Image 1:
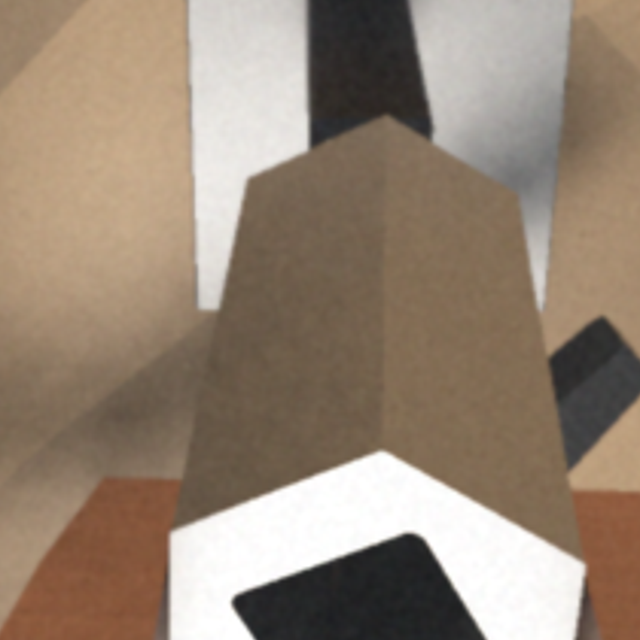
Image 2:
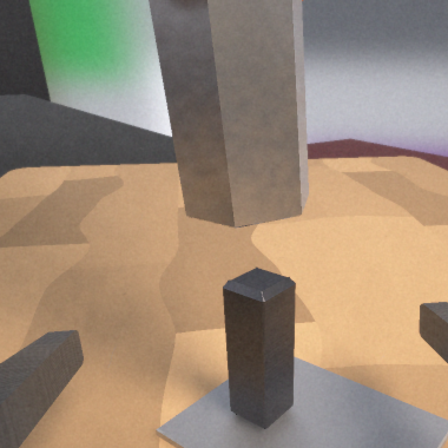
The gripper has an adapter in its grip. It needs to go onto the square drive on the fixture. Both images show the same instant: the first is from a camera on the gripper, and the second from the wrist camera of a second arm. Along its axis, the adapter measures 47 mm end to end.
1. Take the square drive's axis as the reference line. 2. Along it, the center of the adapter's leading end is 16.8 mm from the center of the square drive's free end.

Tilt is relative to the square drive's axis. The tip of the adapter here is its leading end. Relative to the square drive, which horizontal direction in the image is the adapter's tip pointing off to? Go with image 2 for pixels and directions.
Right

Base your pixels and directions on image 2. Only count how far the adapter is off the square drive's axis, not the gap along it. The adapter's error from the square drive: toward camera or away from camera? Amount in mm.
Away from camera, 1 mm.

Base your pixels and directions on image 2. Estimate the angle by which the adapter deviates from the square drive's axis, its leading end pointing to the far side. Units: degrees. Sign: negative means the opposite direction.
1

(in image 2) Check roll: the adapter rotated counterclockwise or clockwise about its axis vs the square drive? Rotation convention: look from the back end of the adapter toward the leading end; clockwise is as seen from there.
Counterclockwise
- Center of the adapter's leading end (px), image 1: (377, 251)
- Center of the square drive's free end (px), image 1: (370, 179)
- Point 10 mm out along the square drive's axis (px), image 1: (375, 230)
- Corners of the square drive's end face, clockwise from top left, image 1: (320, 134), (424, 134), (420, 224), (319, 223)
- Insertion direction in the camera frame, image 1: [0.02, -0.43, 0.90]
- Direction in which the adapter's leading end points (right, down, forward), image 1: [0.08, -0.40, 0.91]
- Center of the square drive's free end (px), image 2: (259, 278)
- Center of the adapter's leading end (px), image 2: (250, 205)
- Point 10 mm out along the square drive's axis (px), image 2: (258, 237)
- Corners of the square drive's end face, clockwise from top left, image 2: (227, 280), (256, 266), (291, 277), (262, 292)
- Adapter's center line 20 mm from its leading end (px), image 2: (239, 105)
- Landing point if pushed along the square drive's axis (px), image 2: (252, 277)
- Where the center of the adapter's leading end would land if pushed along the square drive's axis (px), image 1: (368, 163)

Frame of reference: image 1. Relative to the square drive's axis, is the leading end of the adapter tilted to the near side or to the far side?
Far side

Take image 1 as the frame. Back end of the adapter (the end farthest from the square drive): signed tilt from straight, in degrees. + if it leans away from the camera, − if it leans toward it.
-3°

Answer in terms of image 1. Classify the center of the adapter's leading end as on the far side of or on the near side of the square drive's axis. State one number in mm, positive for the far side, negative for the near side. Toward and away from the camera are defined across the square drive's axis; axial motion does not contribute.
-2

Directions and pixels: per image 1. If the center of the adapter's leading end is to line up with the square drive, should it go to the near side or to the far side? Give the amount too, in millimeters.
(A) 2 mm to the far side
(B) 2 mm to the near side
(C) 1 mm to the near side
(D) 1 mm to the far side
A
